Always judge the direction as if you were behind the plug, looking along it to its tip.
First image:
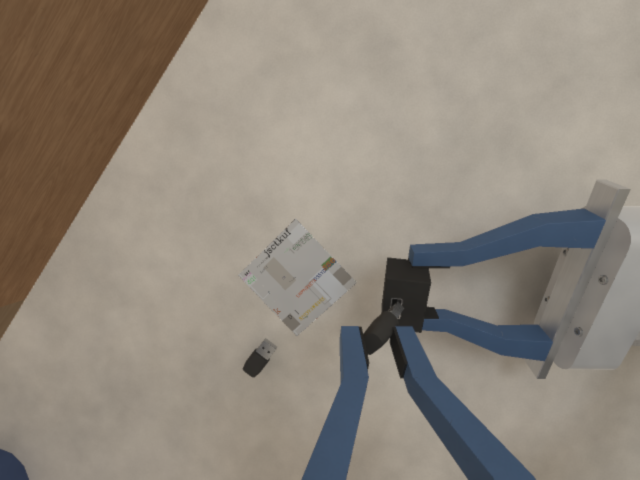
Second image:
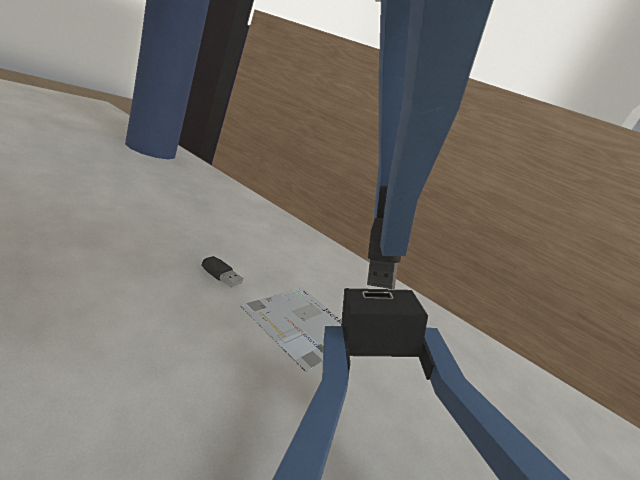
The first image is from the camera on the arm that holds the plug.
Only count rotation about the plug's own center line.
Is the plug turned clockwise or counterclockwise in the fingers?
Clockwise
